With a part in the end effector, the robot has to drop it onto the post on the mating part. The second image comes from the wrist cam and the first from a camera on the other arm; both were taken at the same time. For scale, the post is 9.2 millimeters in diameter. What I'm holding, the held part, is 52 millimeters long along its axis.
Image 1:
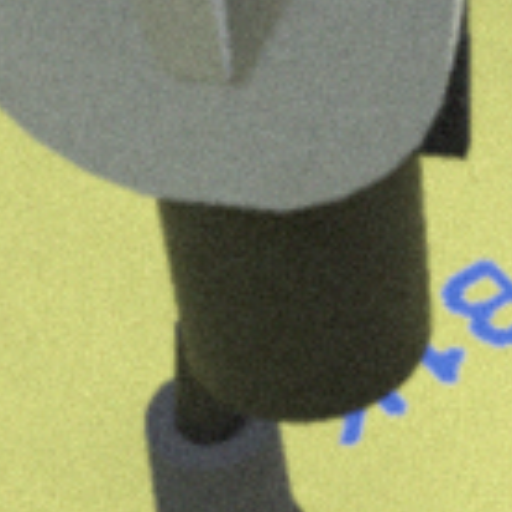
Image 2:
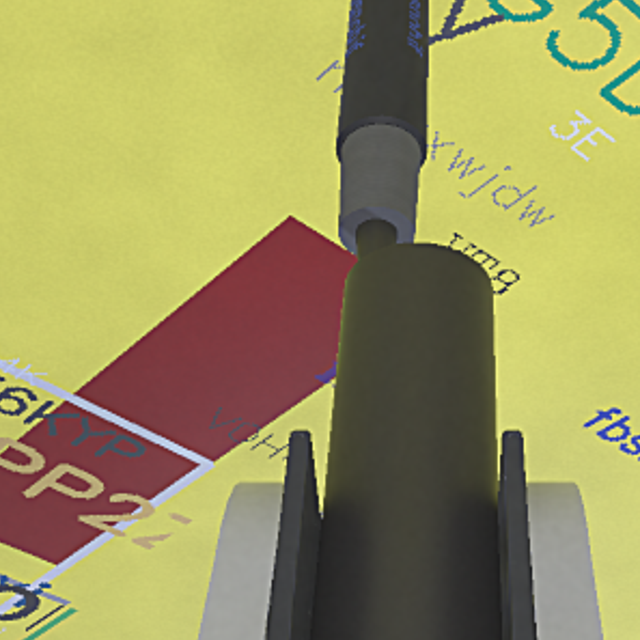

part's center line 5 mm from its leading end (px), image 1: [300, 268]
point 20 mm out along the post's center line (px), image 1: [157, 77]
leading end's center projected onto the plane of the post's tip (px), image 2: [419, 237]
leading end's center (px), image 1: [309, 330]
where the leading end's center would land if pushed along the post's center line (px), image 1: [316, 405]
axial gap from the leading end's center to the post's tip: 6.6 mm
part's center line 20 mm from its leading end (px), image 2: [411, 485]

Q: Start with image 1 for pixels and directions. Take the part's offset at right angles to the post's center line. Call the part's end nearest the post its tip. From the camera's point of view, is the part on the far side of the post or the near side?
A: The near side

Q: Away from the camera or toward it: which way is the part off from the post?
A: toward
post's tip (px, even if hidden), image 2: [373, 294]
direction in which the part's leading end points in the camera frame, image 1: [0.00, 0.69, 0.72]
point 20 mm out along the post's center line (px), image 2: [363, 467]
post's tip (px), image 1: [196, 327]
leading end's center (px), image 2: [418, 289]
